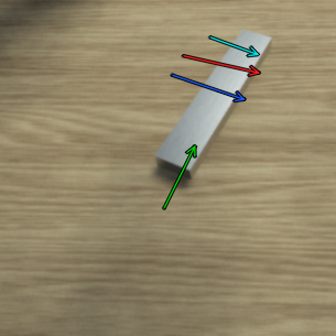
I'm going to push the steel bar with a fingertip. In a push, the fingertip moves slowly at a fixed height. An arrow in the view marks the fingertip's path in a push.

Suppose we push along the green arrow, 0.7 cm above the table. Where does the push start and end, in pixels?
From [164, 208] to [194, 146]

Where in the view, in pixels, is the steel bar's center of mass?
[220, 95]

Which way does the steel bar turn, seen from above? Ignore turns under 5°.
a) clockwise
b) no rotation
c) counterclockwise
b
